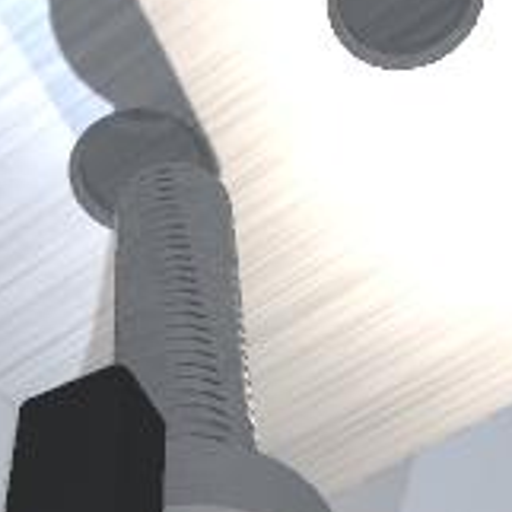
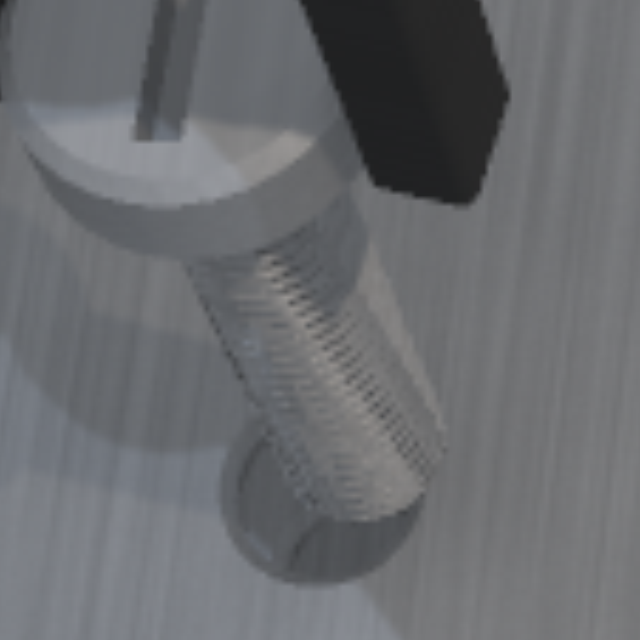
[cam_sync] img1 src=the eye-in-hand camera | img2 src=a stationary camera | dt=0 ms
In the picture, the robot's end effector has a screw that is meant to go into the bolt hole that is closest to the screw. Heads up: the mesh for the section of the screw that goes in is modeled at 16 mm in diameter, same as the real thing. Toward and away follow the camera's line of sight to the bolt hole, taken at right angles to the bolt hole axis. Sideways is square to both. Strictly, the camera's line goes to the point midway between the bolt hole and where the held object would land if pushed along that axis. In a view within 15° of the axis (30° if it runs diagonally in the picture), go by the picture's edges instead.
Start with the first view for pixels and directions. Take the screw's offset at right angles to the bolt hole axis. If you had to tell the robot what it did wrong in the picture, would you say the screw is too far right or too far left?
I'd say it's too far right.
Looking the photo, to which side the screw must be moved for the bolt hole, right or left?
Left
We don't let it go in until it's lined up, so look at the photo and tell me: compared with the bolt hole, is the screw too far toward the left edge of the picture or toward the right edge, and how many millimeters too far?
Toward the right edge, 4.8 mm
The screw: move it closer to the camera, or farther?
Closer
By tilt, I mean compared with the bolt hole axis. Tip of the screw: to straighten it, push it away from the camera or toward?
Toward
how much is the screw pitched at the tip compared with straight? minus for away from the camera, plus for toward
-4.4°
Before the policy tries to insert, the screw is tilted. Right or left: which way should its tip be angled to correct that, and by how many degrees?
Right, 2.0 degrees
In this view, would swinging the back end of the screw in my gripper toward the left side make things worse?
No
